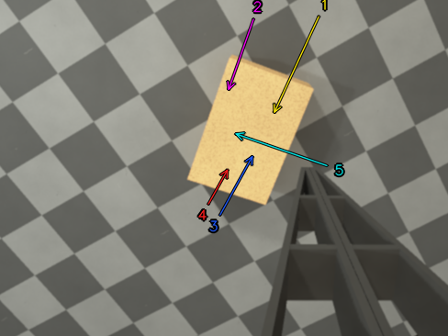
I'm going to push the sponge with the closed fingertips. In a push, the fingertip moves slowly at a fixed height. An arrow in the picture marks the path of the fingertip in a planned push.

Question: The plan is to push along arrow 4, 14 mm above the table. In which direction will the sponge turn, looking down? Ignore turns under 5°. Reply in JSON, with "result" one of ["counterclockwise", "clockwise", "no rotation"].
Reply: {"result": "no rotation"}
